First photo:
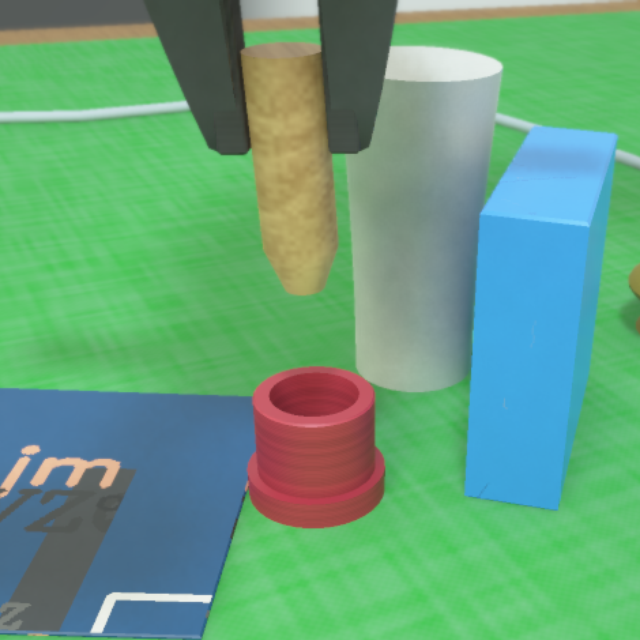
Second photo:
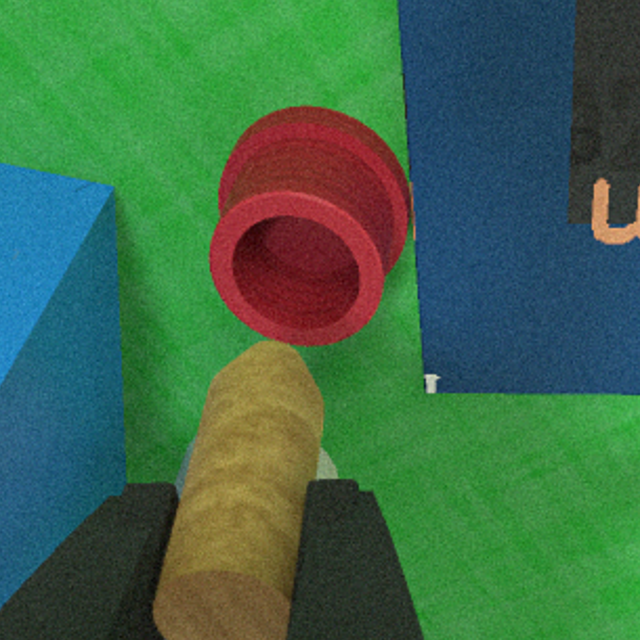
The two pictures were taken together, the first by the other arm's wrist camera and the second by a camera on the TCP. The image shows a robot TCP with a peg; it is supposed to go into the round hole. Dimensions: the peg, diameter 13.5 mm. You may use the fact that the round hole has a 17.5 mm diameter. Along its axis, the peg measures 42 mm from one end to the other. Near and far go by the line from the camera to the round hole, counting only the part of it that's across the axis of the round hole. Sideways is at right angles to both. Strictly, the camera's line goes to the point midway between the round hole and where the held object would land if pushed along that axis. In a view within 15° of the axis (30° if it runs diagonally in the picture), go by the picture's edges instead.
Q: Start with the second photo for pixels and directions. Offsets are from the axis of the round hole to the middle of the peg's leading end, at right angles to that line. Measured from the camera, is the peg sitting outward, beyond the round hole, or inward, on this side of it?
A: Inward
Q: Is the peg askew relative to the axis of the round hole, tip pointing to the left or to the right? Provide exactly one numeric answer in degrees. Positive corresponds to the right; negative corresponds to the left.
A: -3
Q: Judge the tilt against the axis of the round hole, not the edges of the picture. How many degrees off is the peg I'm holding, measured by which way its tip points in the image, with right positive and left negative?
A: -3°
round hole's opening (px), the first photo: (314,393)
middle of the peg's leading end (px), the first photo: (305,287)
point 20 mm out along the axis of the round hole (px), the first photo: (311,300)
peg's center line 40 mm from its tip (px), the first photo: (283,61)
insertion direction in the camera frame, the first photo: [-0.04, 0.86, 0.50]
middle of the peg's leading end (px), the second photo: (274,365)
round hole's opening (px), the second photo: (296,274)
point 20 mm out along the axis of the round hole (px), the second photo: (272,358)
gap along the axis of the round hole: 23.1 mm
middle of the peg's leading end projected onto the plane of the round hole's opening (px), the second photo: (302,268)
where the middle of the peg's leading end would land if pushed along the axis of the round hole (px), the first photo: (309,396)
